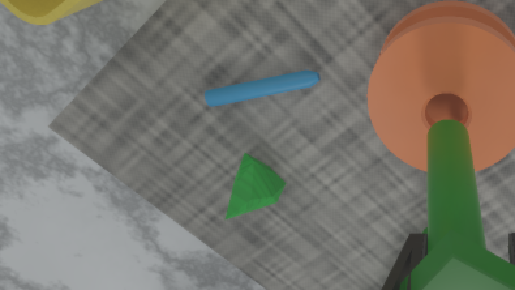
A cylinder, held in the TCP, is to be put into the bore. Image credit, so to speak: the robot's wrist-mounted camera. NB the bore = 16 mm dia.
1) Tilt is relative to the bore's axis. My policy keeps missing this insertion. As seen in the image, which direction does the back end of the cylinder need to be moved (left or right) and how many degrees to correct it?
Left, 4 degrees
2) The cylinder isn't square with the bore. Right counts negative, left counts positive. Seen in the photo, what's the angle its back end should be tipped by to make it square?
4°
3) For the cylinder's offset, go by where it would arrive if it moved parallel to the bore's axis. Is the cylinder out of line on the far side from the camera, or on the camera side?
On the far side from the camera, 4 mm.
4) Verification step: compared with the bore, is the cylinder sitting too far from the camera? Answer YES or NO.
YES
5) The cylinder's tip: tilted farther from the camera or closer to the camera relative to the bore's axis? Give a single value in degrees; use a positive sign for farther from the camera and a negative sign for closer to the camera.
0
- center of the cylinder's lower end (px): (448, 138)
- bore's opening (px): (446, 114)
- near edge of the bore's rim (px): (447, 94)
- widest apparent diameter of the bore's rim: 44 px
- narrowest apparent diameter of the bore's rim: 40 px
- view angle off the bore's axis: 26 degrees
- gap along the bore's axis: 11 mm
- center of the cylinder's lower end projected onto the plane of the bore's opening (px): (448, 123)
